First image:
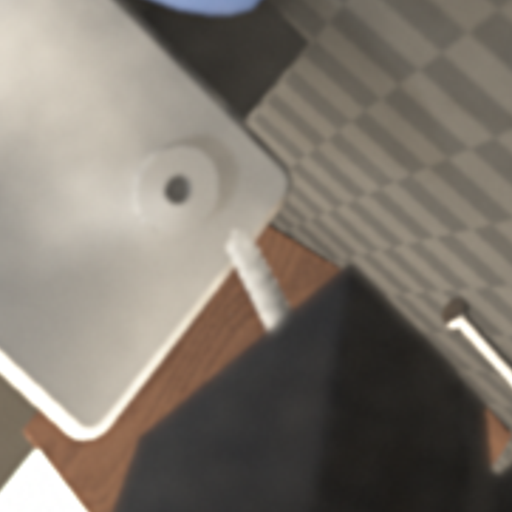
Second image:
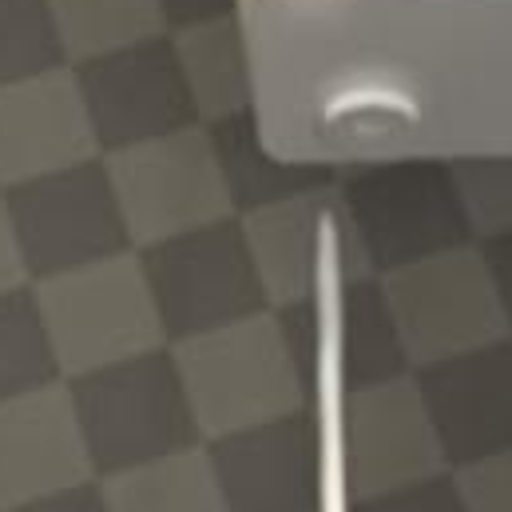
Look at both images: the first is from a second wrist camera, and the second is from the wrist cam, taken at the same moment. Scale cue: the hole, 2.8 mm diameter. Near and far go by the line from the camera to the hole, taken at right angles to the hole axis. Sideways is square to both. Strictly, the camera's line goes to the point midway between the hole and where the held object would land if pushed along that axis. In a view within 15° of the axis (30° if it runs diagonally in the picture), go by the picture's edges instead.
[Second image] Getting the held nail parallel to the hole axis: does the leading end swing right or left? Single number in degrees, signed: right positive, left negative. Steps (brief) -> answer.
Leading end at (324, 212)
20 mm back along its center line: (331, 407)
If it were straight, that would be at (331, 428)
The difference has a component of 0.9 px right
At about 11.89 px/mm, that's 0.9 / 11.89 = 0.1 mm
Its rear end leans asin(0.1 / 20) = 0° that way
=> 0

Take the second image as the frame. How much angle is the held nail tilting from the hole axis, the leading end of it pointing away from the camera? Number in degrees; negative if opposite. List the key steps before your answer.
If it were straight, the held nail would be seen about 64° from end-on
It's seen about 52° from end-on
Its rear end leans 64 - 52 = 12° towards the camera, so its leading end points away from the camera
=> 12

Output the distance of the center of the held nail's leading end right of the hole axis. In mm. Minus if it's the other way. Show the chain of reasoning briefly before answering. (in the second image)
Leading end at (324, 212), hole at (370, 127)
Gap along the axis ≈ 8.0 mm
Pushed straight in, it lands at (322, 129)
Its miss has a component of 48.8 px left
Scale that way ≈ 11.25 px/mm
Offset = 48.8 / 11.25 = 4.3 mm
=> -4.3
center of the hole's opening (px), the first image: (178, 189)
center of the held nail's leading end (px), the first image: (234, 232)
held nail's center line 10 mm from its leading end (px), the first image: (253, 269)
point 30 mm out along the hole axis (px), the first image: (285, 239)
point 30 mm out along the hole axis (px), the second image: (383, 450)
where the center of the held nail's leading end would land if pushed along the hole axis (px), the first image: (208, 220)

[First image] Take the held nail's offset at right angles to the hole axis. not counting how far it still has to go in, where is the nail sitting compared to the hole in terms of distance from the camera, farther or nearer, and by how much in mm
farther, 4.2 mm

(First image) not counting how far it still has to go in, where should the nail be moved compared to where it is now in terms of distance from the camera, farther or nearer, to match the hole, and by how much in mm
nearer, 4.2 mm
